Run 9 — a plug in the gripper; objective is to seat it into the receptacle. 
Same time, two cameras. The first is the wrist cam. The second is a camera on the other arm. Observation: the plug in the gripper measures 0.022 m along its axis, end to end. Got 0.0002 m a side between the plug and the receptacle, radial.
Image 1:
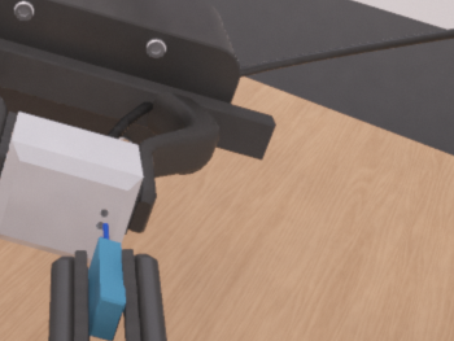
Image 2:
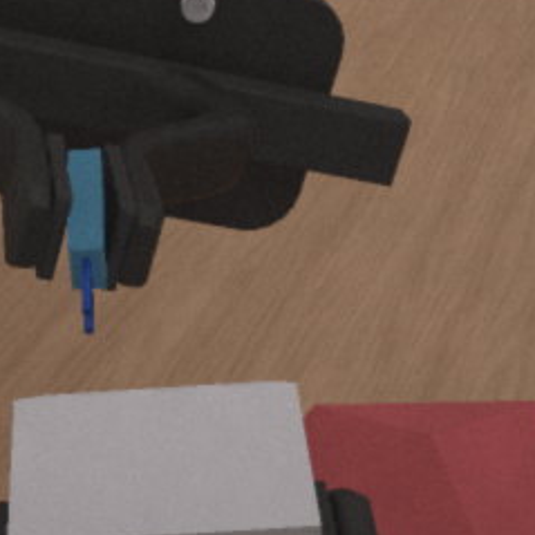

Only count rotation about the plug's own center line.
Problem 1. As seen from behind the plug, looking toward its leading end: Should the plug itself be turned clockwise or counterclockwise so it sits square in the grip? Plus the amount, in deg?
19° counterclockwise

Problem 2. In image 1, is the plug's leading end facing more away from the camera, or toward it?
Away
